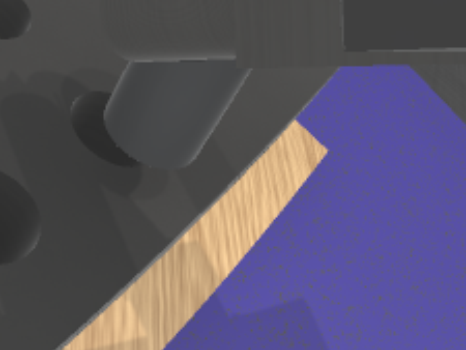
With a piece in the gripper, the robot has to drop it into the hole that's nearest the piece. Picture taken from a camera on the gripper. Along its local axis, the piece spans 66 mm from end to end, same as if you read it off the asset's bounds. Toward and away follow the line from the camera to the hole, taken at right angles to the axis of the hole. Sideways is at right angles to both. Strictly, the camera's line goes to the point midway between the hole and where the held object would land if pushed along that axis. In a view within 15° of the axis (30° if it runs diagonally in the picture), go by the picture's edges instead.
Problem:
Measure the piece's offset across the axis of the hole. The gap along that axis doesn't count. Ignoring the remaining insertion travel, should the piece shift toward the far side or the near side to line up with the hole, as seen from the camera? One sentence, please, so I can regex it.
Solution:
It should shift toward the far side.
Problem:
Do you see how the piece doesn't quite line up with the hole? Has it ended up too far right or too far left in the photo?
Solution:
It's ended up too far right.
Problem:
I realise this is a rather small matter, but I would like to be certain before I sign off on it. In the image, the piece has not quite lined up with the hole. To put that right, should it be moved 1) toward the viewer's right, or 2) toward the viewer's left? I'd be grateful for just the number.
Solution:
2
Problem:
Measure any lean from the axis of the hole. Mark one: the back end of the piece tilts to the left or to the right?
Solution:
left
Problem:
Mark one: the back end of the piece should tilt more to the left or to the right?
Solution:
right
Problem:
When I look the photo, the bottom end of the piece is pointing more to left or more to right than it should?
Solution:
right
